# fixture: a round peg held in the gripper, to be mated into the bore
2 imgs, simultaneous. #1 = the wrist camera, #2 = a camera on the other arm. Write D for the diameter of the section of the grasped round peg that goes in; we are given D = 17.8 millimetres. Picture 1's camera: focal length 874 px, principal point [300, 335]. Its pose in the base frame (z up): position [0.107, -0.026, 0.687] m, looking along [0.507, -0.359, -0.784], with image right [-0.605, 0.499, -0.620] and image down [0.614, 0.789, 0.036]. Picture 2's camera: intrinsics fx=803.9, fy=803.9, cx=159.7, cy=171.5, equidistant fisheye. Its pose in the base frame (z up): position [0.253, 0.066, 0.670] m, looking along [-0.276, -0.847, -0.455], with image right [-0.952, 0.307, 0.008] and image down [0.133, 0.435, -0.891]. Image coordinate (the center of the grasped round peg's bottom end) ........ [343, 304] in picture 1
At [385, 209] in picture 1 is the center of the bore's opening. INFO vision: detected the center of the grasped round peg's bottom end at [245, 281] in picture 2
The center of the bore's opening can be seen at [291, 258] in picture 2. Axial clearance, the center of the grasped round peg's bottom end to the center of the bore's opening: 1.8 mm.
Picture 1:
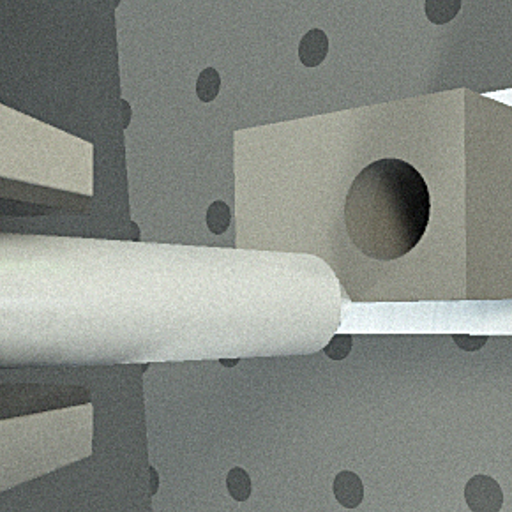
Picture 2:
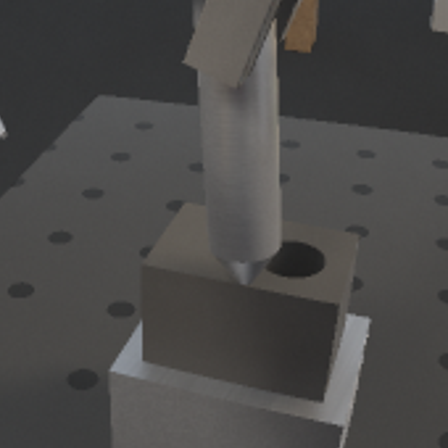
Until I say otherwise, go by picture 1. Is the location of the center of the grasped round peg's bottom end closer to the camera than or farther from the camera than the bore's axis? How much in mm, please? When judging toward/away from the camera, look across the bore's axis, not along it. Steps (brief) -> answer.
Picture 1: tip at [343, 304], bore at [385, 209]
Picture 2: tip at [245, 281], bore at [291, 258]
Let g be the gap along the axis, d the offset away from picture 1's camera, and s the offset downward in picture 1
s ≈ 17.7 mm
In picture 1 it looks 5.0 mm out along the axis: 0.55 g + 0.83 d - 0.08 s = 5.0
In picture 2 it looks -6.8 mm out along the axis: 0.84 g + 0.14 d - 0.52 s = -6.8
Solving: g = 1.8 mm, d = 6.6 mm
So: Farther, 6.6 mm
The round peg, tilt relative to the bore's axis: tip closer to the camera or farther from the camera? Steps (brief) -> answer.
If it were straight, the round peg would be seen about 35° from end-on
It's seen about 41° from end-on
Its rear end leans 41 - 35 = 6° farther from the camera, so its tip points closer to the camera
So: Closer
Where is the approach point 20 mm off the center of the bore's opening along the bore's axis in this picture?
[318, 199]
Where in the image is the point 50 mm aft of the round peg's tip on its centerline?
[114, 302]
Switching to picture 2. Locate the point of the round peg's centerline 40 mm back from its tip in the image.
[240, 132]
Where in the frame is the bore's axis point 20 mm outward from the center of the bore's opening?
[298, 193]
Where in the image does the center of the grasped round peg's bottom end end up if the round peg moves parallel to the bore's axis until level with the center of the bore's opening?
[245, 287]
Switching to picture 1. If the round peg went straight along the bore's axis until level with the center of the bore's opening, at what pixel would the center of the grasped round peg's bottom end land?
[349, 304]
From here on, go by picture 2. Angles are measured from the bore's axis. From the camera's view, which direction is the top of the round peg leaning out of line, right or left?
Left
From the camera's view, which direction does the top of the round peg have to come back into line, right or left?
Right
